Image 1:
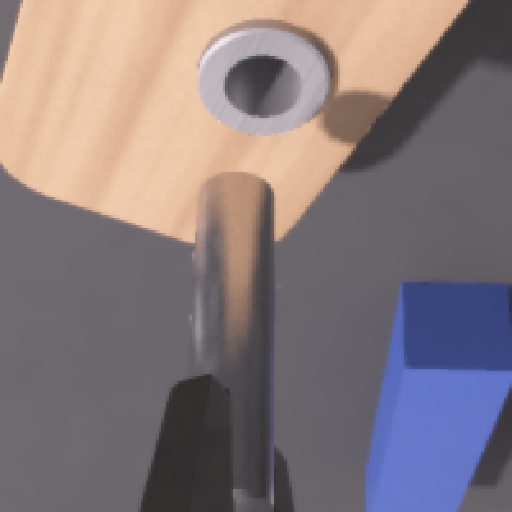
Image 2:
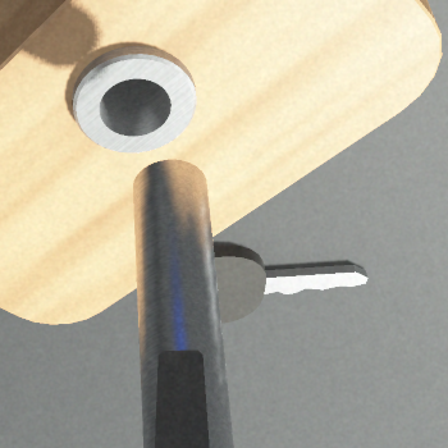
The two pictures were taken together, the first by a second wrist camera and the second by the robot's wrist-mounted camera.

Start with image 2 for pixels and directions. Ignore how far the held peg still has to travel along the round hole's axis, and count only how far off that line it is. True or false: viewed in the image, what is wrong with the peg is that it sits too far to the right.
True
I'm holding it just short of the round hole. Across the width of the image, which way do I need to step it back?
To the left.
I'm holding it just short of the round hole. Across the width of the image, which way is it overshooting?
To the right.
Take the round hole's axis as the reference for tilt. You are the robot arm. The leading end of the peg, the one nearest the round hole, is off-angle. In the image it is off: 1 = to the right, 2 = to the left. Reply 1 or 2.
1
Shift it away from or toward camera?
Away
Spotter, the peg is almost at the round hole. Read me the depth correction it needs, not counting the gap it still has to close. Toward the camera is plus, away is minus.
-1 mm
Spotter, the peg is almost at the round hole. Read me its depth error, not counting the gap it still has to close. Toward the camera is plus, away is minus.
+1 mm
